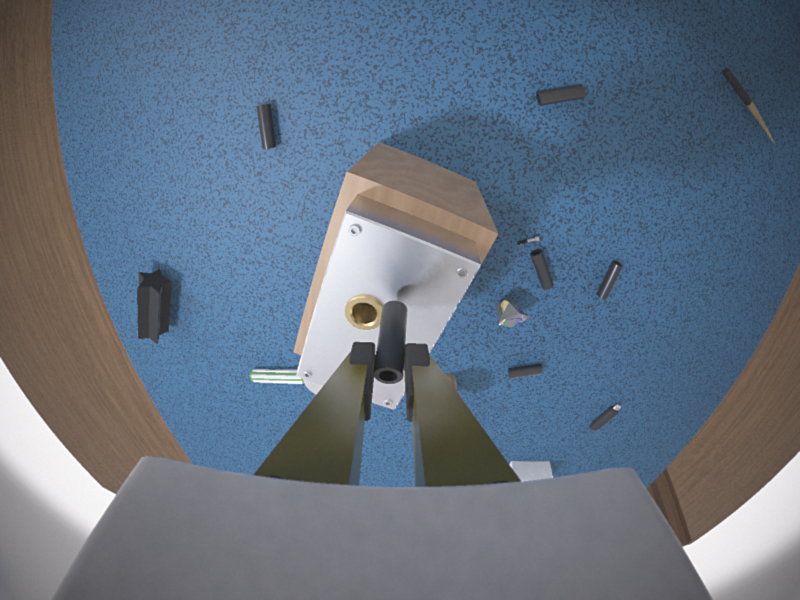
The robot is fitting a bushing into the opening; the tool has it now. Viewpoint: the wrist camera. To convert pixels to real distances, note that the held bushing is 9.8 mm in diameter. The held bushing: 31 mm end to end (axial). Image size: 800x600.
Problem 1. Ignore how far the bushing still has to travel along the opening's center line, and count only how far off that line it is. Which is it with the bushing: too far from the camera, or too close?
Too close to the camera, 10 mm.

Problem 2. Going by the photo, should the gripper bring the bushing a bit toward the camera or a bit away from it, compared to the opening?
A bit away from the camera, 10 mm.

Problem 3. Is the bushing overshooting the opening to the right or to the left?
right

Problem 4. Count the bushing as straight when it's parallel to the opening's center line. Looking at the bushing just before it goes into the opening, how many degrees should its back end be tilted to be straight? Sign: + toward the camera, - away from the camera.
+9°

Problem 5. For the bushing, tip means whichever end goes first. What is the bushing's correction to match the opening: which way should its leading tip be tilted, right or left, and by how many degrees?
Right, 3 degrees

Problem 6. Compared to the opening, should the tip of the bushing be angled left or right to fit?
Right.

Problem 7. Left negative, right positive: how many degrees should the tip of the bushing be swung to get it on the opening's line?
3°
